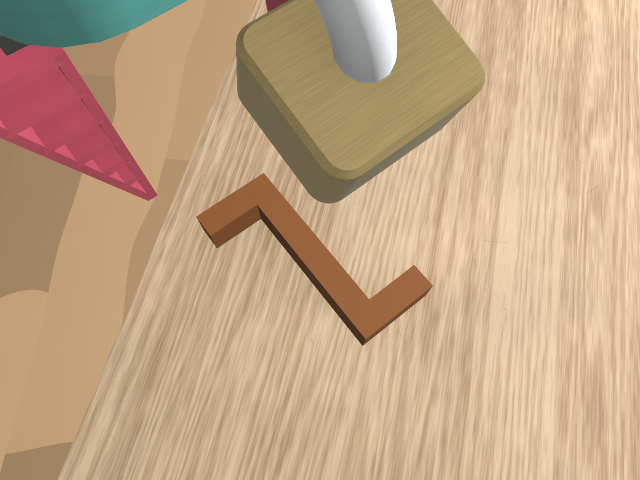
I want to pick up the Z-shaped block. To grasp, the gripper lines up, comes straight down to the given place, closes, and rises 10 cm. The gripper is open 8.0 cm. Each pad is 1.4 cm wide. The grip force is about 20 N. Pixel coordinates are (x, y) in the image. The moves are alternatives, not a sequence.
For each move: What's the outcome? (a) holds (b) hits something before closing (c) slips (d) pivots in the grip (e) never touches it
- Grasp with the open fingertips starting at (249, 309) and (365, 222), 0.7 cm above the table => a
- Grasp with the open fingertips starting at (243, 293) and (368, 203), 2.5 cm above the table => e
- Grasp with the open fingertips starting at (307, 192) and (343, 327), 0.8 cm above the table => b
